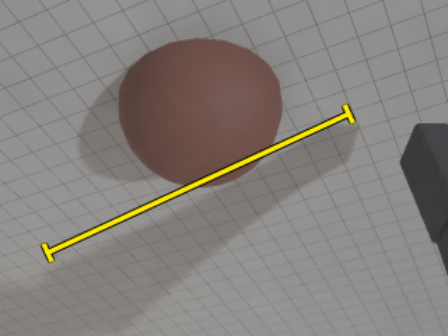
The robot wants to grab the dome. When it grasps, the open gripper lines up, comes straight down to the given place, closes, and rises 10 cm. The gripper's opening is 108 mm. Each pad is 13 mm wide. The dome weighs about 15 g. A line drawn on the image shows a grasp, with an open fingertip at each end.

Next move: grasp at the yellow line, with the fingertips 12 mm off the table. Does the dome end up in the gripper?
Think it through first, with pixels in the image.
Open fingertips: [47, 252] and [348, 113]
Way in: clear.
The fingers overlap it by 9 mm from their tips.
They meet a corner or a slope.
That's too steep for friction to hold.
Answer: No.
